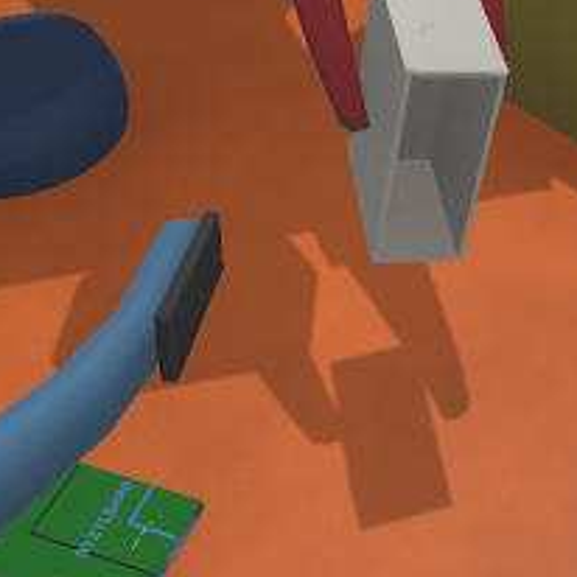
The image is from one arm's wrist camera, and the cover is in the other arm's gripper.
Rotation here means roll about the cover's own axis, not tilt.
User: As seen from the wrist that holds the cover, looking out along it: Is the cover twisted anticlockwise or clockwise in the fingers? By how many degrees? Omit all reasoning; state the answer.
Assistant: Anticlockwise, 16 deg

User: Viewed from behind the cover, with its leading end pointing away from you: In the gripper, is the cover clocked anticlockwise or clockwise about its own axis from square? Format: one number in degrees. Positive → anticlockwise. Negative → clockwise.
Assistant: 16
